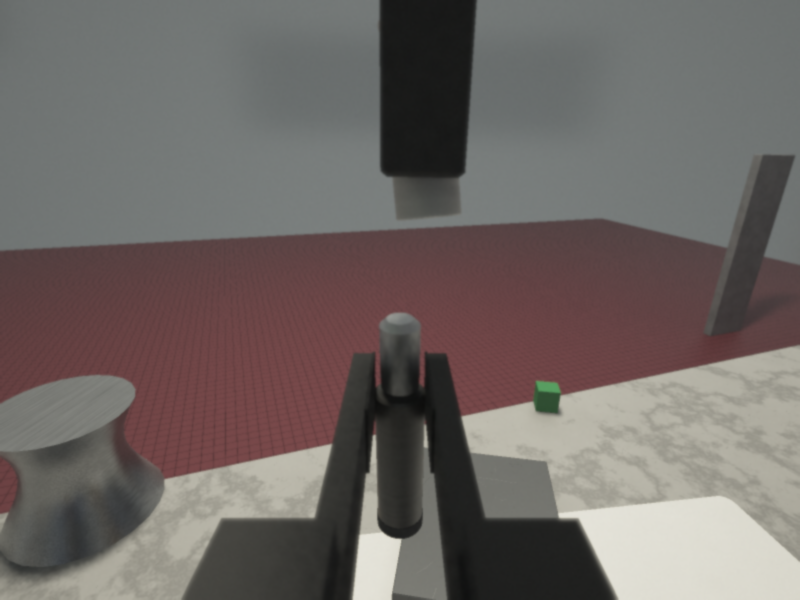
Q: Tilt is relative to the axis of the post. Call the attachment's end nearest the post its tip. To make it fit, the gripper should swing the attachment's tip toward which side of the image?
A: Left

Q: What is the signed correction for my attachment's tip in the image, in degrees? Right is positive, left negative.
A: -6°

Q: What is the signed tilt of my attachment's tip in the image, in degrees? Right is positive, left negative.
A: 6°

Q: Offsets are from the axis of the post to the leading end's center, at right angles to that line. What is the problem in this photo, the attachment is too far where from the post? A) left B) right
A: B

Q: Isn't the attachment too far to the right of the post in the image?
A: Yes

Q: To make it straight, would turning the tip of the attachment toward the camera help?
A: No

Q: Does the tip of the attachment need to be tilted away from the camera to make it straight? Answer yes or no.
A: yes
